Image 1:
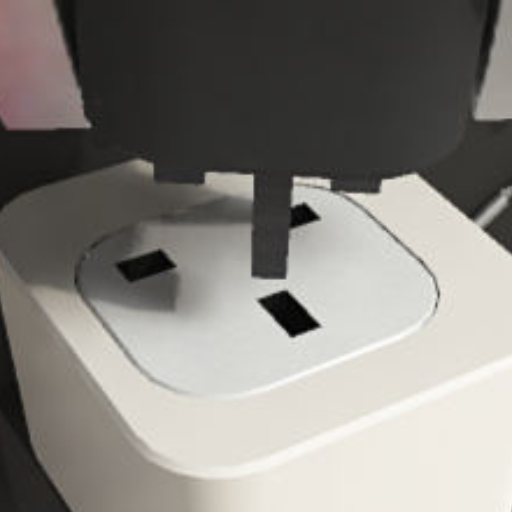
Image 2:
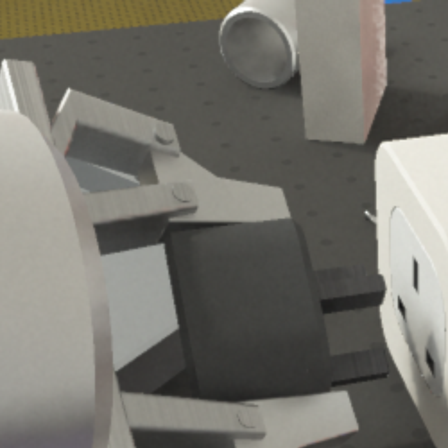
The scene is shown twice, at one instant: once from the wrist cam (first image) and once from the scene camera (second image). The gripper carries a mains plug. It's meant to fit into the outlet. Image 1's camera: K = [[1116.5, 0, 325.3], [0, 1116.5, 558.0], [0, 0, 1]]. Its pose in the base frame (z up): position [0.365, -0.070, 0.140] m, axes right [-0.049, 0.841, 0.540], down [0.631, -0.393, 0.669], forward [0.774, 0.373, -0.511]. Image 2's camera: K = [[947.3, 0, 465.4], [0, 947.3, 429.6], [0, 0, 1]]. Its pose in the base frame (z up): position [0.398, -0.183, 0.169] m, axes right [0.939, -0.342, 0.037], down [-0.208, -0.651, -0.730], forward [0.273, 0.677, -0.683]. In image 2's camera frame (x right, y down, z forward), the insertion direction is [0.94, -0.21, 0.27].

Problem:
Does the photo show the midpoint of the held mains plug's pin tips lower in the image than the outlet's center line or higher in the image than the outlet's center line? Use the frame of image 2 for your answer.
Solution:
higher
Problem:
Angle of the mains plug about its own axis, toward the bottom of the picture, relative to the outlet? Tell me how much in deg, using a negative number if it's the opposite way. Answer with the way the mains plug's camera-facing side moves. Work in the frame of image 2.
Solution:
31
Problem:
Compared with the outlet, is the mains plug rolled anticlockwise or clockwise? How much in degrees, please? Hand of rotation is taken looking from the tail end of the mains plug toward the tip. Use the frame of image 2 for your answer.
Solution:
clockwise, 31°
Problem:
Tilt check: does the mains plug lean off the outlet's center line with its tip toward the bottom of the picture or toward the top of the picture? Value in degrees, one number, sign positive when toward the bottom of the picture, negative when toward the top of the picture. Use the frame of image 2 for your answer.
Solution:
1
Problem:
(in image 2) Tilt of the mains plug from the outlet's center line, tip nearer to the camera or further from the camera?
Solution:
nearer
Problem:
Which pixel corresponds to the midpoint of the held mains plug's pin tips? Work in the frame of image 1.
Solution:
(268, 224)
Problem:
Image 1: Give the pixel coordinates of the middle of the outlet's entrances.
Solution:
(257, 280)
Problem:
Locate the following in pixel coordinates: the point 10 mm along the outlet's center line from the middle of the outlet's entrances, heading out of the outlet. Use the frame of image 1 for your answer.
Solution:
(258, 211)
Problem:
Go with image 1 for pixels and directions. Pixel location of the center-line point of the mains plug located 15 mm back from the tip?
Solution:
(274, 106)
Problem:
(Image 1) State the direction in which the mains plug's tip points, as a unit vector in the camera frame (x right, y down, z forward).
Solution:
[-0.08, 0.65, 0.76]
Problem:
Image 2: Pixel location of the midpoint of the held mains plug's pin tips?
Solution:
(380, 303)
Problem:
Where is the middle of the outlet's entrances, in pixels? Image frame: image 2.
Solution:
(415, 302)
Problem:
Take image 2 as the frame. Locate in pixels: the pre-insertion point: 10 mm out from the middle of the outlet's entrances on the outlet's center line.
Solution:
(374, 309)
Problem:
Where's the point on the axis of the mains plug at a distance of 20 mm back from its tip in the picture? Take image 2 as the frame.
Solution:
(294, 316)
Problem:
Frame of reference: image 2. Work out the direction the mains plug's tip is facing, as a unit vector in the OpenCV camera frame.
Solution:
[0.95, -0.18, 0.24]
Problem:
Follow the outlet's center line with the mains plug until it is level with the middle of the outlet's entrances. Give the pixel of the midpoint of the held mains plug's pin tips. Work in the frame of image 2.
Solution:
(414, 297)
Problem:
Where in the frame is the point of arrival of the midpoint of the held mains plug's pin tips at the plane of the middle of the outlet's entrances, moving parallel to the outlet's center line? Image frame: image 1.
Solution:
(267, 280)
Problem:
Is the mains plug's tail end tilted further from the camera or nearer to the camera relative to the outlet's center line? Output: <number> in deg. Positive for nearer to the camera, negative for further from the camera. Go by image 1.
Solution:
-1
